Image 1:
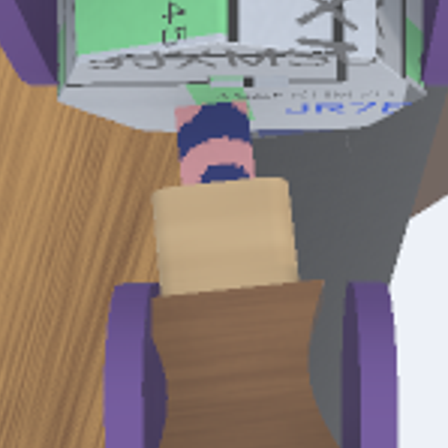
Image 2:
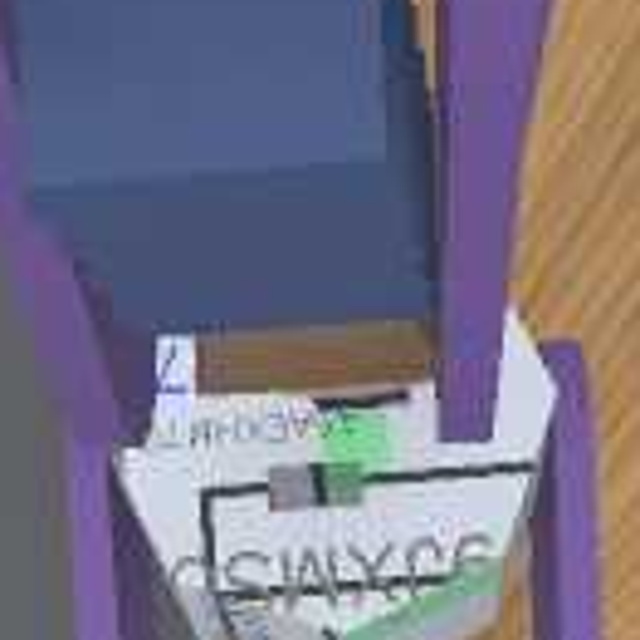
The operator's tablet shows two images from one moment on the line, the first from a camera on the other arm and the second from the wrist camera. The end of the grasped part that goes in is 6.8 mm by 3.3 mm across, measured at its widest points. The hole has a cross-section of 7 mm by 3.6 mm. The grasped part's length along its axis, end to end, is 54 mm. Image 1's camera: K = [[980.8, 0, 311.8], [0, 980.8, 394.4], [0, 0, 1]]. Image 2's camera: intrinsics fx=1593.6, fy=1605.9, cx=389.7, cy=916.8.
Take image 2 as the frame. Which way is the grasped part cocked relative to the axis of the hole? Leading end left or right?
right
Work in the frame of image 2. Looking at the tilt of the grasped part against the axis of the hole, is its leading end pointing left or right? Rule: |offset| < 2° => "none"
right
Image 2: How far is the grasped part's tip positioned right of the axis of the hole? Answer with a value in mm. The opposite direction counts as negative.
4.3
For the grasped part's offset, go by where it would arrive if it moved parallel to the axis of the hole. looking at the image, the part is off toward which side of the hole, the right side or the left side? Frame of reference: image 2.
the right side
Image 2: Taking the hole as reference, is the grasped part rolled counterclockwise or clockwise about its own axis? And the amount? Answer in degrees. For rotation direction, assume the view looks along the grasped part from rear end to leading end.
3° clockwise
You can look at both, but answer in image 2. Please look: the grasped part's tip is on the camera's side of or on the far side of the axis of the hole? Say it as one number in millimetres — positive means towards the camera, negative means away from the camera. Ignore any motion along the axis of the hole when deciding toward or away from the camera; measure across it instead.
-6.9
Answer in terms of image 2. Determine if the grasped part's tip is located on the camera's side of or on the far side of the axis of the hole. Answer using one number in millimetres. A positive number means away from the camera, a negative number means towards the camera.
6.9
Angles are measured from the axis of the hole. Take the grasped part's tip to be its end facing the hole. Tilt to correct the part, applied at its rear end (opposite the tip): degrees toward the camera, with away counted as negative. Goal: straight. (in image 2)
-12°
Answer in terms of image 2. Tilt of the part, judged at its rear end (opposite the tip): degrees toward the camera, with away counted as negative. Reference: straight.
12°
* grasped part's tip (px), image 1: (212, 111)
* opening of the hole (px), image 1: (248, 81)
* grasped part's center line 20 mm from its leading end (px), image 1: (233, 315)
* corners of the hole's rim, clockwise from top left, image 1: (205, 76), (287, 75), (289, 86), (211, 87)
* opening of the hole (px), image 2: (315, 486)
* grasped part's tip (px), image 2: (363, 386)
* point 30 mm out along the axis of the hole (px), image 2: (283, 265)
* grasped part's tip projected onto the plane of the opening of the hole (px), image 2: (364, 391)
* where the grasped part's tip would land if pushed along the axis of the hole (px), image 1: (211, 102)
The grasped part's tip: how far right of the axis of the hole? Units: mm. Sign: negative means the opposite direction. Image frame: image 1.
-3.3
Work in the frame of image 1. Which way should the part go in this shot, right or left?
It should go right.
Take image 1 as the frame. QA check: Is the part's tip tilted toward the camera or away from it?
The tip is tilted 12° away from the camera.
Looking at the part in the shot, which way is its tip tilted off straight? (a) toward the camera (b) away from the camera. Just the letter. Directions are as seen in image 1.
b
